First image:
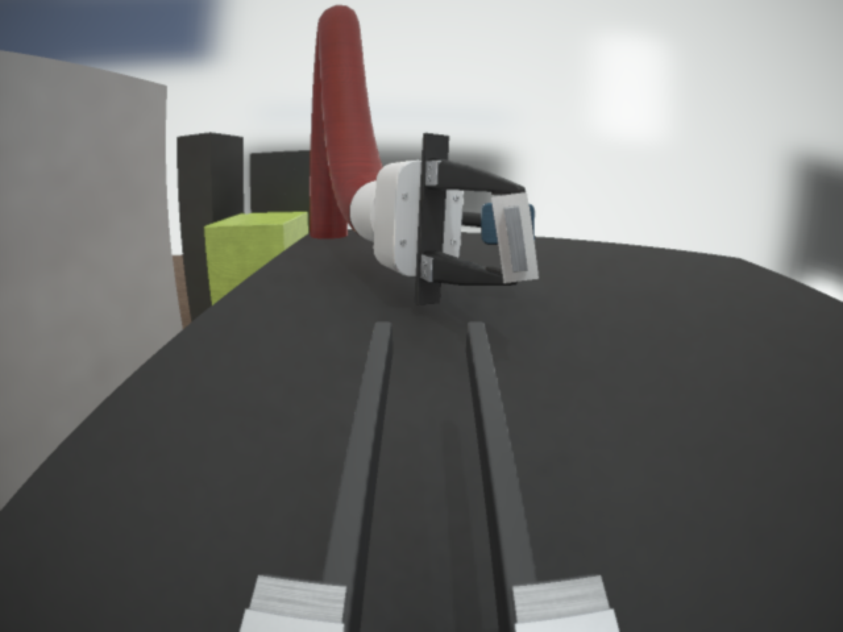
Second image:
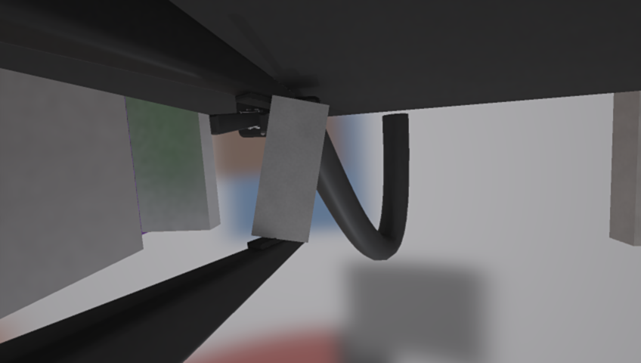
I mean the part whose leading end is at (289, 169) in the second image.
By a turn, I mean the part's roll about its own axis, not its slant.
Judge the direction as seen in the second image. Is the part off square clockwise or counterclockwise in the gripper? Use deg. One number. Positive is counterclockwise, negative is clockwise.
-13

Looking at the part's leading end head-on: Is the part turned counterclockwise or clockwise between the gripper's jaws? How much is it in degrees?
counterclockwise, 13 degrees
